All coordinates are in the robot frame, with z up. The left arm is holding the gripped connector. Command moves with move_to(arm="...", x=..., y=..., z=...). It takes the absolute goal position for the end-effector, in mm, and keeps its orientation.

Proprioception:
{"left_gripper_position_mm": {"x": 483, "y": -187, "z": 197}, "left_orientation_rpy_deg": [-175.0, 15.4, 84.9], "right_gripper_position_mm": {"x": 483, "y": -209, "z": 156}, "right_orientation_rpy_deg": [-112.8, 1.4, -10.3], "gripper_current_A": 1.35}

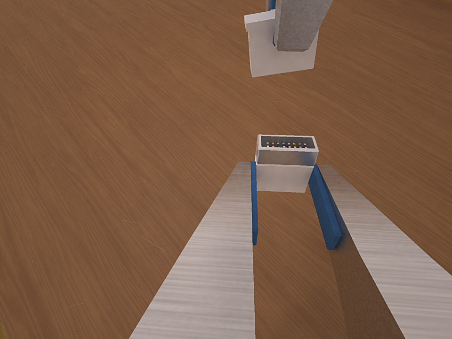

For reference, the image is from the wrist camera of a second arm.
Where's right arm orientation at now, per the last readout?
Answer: [-112.8, 1.4, -10.3]

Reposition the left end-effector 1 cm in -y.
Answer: move_to(arm="left", x=483, y=-197, z=197)
